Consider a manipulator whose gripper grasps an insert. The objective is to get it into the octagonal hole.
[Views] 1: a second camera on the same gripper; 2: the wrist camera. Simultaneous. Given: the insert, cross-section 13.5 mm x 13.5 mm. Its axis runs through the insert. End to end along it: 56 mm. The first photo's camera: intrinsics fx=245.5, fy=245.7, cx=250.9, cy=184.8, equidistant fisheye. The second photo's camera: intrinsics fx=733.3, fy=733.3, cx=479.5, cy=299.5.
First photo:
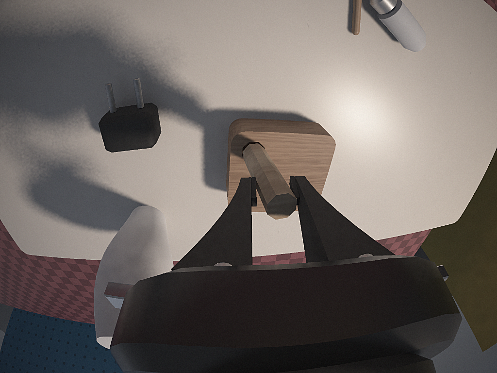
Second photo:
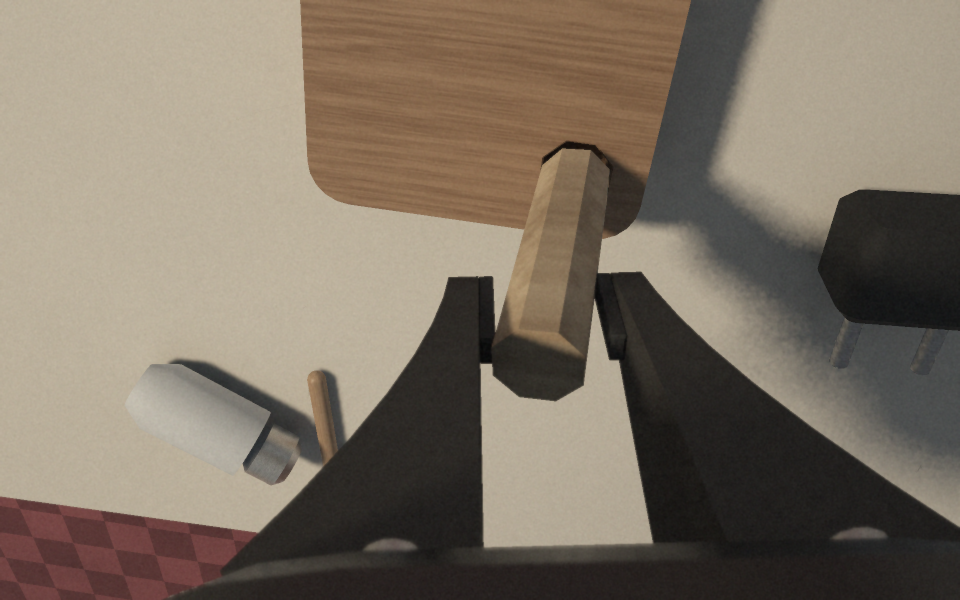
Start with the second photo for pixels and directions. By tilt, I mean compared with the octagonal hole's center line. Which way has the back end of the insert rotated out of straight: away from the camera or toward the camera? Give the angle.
Away from the camera, 4°
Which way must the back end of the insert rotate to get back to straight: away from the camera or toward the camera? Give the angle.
Toward the camera, 4°
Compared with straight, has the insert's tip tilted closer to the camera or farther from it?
Closer to the camera.
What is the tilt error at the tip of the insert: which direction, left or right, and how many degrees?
Right, 4°
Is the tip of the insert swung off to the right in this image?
Yes.
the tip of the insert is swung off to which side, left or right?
right
